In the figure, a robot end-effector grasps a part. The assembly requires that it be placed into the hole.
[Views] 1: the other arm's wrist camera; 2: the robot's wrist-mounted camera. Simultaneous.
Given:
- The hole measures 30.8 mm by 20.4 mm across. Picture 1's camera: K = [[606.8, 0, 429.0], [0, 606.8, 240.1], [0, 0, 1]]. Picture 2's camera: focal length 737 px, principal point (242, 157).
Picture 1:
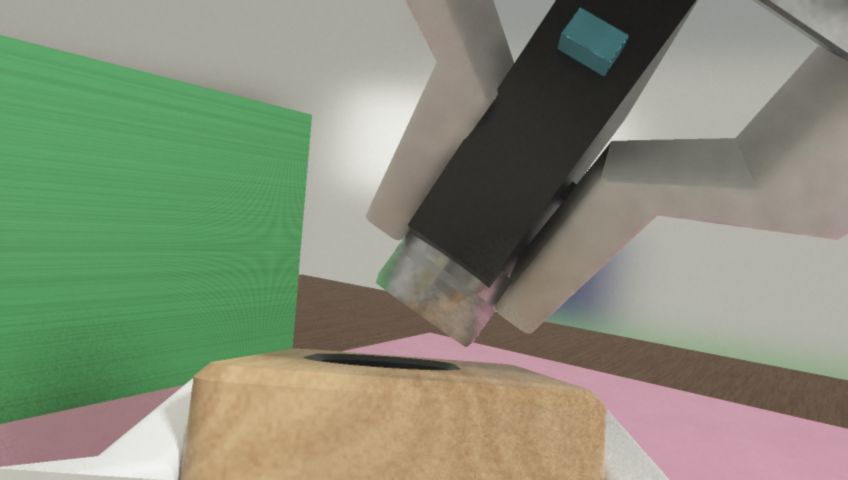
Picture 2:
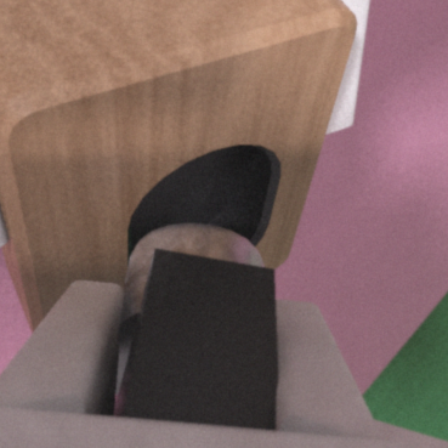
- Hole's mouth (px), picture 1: (383, 360)
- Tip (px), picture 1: (423, 316)
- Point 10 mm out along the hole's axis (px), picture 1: (389, 294)
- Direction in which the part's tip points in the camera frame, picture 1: [-0.58, 0.81, -0.10]
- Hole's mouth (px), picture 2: (204, 227)
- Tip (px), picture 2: (190, 283)
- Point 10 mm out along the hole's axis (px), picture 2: (238, 287)
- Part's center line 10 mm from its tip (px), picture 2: (182, 355)
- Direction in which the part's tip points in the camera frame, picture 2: [0.05, -0.74, 0.68]
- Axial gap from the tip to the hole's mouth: 7.0 mm
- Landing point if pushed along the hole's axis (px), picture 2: (167, 241)
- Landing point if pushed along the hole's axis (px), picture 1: (419, 363)
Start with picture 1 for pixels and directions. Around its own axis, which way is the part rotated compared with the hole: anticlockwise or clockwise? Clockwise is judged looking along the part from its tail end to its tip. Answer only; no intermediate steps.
Clockwise
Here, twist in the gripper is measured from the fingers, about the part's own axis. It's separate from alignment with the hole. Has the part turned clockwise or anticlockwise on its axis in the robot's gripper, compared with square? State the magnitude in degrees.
Clockwise, 8 degrees
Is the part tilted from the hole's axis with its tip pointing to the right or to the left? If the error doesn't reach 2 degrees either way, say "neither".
Left
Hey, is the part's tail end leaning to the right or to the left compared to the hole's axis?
Right
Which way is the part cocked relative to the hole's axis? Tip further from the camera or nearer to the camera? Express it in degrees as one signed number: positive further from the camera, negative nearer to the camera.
+3
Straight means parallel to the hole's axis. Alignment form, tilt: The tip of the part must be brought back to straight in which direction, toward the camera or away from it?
The tip must be brought back 3° toward the camera.
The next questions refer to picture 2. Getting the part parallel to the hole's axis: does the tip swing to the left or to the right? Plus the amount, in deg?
Left, 28 degrees
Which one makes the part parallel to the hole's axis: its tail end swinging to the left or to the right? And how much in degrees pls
Right, 28 degrees
